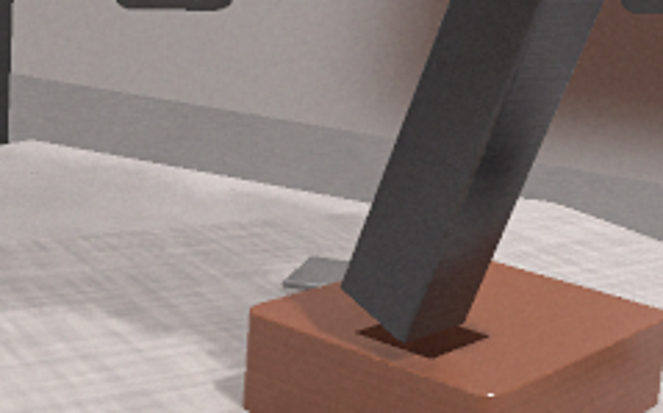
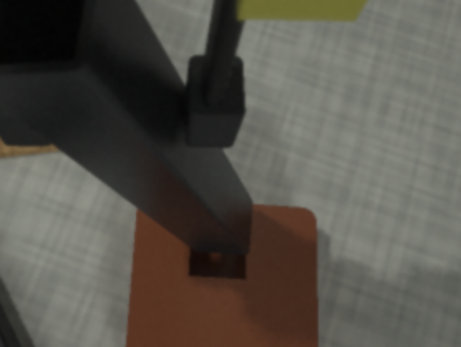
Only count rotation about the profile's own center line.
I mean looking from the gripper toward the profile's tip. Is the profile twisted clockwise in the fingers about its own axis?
Yes

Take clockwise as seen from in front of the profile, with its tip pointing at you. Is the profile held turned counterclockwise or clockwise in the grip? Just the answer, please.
Counterclockwise
